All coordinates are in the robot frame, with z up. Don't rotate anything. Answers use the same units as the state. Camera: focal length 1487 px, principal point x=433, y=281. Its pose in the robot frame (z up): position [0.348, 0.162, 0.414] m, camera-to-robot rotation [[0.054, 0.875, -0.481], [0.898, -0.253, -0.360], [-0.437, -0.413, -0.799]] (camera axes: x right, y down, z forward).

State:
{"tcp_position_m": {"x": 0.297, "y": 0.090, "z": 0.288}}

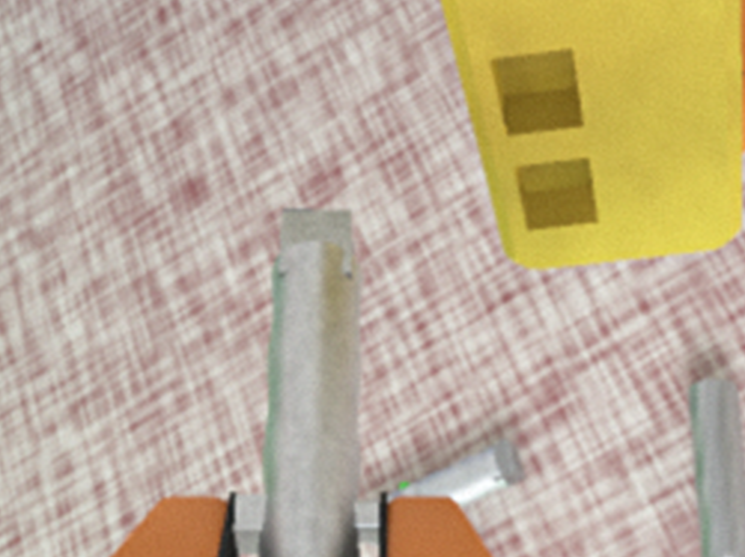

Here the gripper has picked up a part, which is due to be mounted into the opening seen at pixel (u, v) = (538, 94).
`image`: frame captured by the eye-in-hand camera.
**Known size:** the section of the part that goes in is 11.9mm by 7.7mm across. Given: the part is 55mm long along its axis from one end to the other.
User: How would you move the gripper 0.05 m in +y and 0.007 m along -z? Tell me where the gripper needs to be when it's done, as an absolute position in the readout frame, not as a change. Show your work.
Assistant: Now at {"x": 0.297, "y": 0.090, "z": 0.288}
Move by {"x": 0.000, "y": 0.050, "z": -0.007}
x: 0.297 + 0.000 = 0.297
y: 0.090 + 0.050 = 0.140
z: 0.288 - 0.007 = 0.281
Answer: {"x": 0.297, "y": 0.140, "z": 0.281}

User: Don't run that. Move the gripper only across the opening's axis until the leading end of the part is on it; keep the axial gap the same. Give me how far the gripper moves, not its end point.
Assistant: {"x": -0.001, "y": 0.031, "z": 0.009}
